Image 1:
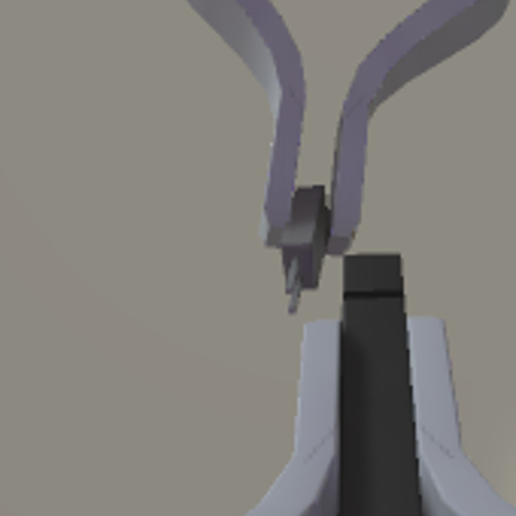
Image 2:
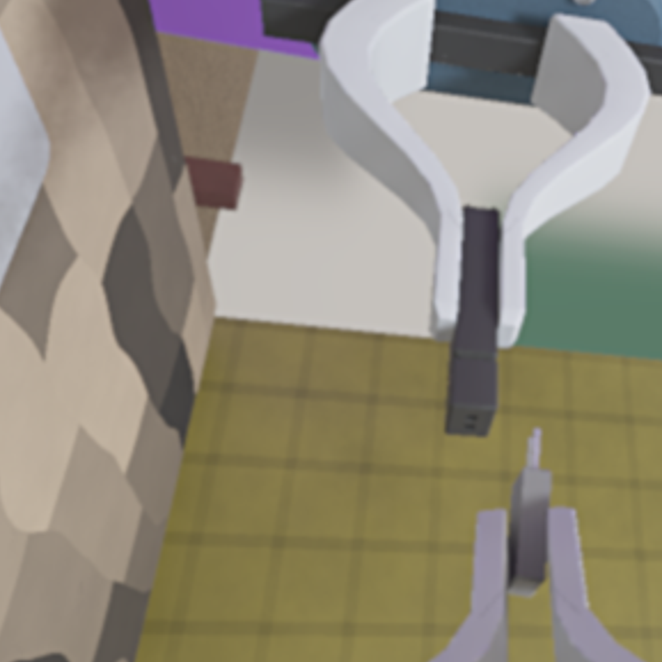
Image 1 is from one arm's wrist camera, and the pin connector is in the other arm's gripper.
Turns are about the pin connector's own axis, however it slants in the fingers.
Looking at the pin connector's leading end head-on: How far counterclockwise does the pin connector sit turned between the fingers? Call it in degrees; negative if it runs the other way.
+16.2
